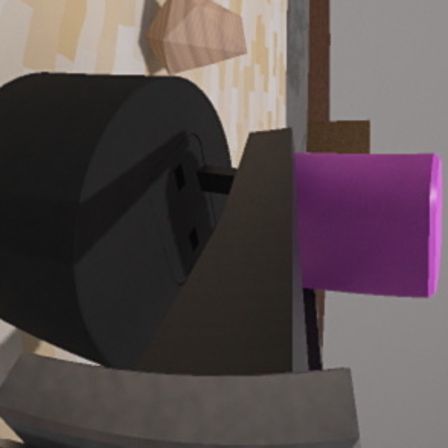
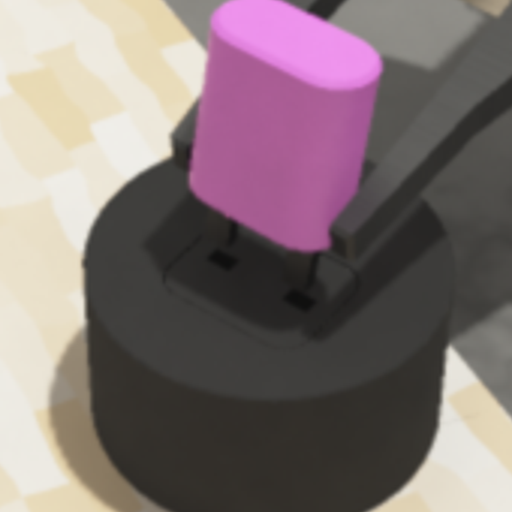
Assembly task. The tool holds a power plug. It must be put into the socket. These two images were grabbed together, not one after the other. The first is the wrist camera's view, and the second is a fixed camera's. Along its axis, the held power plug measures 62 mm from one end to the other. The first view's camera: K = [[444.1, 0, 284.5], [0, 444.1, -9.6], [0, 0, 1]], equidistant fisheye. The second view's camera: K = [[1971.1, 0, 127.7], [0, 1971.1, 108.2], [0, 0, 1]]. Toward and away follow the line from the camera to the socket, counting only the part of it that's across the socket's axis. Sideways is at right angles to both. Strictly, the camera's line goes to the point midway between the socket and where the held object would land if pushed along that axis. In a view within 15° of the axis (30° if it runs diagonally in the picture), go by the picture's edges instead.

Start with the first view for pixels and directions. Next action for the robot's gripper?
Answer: Tilt the power plug's rear end 3 degrees up in the image and 8 degrees away from the camera, pivoting on its tip. Shift the power plug 0.6 mm down in the image and 0.8 mm towards the camera. Then slide it straight in.
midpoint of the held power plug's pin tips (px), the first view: [209, 210]
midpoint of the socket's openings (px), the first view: [187, 209]
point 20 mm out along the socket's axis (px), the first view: [253, 216]
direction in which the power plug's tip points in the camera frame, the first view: [-0.92, 0.09, 0.38]
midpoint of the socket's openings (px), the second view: [260, 279]
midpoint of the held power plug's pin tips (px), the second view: [258, 261]
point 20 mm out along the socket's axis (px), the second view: [261, 217]
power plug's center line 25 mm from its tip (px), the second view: [273, 175]
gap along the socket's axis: 6.6 mm
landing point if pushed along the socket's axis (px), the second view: [258, 282]
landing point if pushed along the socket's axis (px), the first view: [188, 207]
